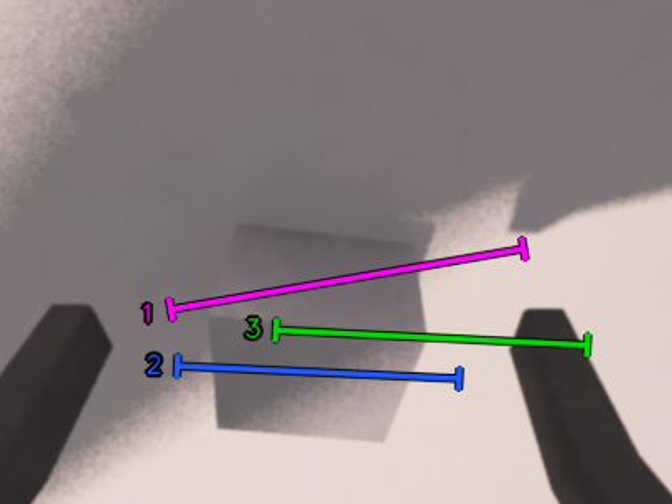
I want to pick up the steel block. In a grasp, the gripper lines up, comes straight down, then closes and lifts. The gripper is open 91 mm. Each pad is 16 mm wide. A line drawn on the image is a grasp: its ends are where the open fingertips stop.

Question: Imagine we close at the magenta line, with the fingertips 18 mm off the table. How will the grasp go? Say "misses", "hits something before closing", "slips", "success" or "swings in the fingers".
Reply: slips
